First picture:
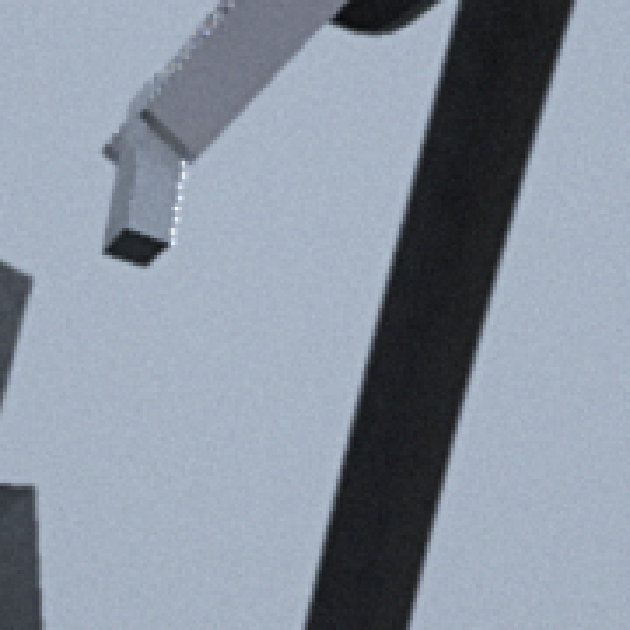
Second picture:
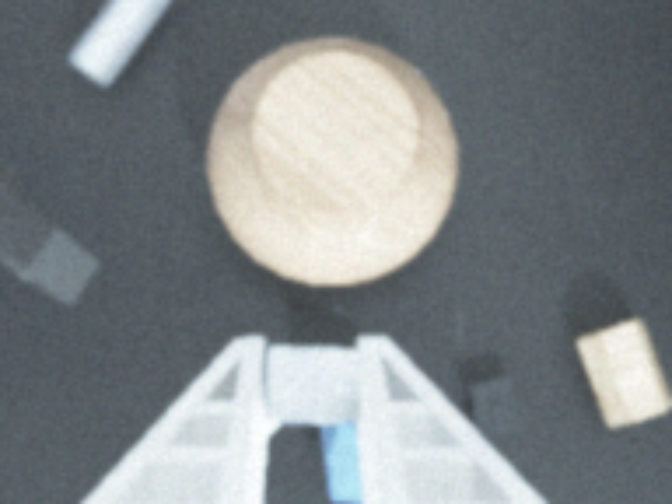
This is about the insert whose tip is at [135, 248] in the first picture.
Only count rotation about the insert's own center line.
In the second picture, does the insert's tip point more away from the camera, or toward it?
Away

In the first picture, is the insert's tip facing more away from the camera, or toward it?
Toward

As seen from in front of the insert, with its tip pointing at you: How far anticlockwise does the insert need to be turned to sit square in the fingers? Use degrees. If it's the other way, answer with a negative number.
-2

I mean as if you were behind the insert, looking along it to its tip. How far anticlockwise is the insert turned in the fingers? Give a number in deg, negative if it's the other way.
-2
